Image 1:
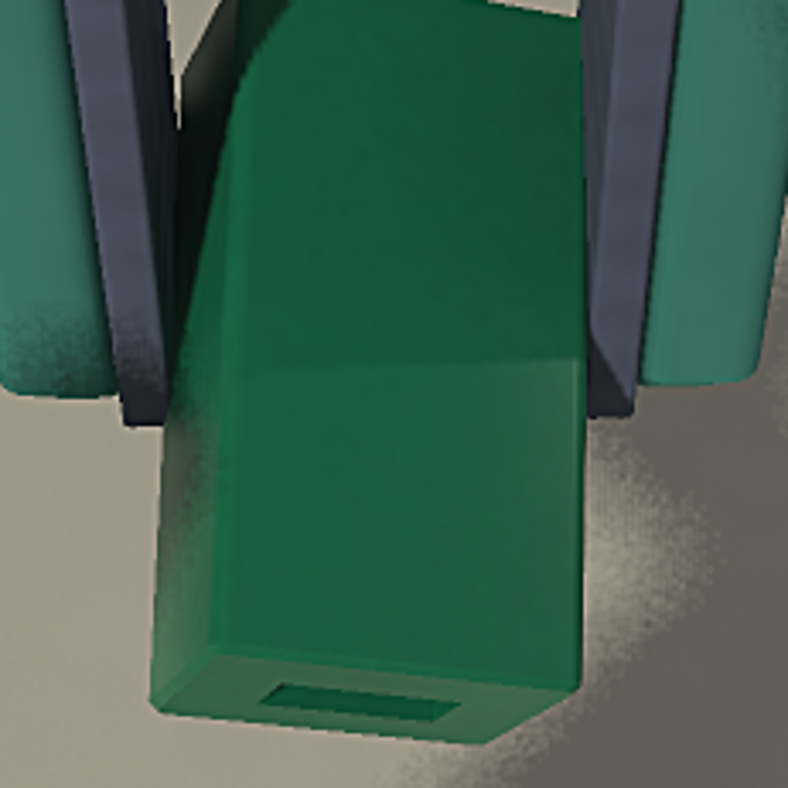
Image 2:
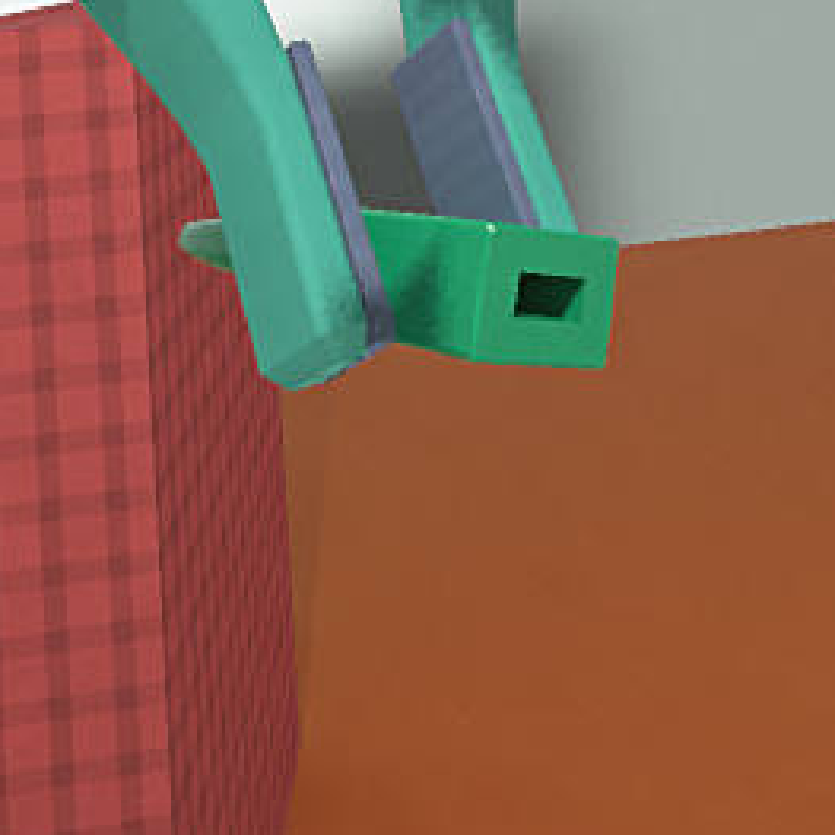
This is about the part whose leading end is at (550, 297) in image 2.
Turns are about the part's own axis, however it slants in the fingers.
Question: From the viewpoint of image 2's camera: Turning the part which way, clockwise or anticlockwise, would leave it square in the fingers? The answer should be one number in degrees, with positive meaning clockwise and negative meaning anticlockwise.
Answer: -18
